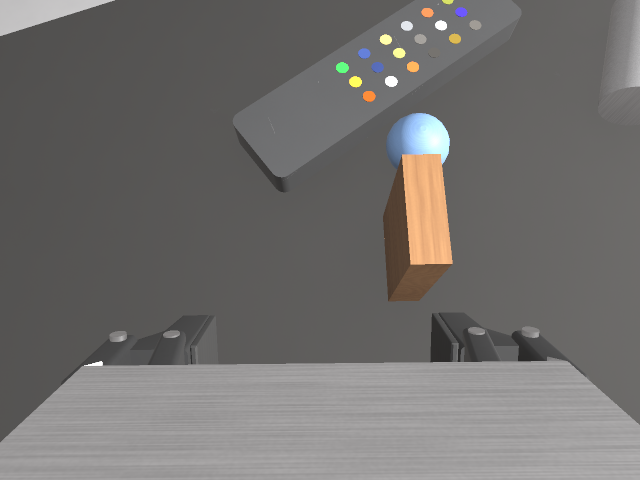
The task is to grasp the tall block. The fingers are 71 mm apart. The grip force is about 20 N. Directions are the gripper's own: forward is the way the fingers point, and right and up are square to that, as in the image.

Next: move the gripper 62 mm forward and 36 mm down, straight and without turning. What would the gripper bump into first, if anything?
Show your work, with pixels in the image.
Path of the gripper's tip: (323, 342) to (324, 361)
Height above the table: 84 mm to 13 mm
Nothing is in the way.
Answer: Nothing

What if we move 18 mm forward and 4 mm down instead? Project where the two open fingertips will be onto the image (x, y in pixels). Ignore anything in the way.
(228, 334) and (419, 332)

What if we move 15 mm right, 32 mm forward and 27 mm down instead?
(274, 374) and (448, 373)

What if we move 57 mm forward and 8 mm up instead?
(243, 275) and (403, 273)

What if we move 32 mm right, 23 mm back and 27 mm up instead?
(309, 285) and (567, 283)

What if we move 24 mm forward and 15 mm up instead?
(228, 280) and (417, 278)

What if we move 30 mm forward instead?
(233, 312) and (413, 310)

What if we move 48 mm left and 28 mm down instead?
(82, 420) and (288, 418)

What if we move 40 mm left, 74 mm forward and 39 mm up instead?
(160, 203) and (312, 201)
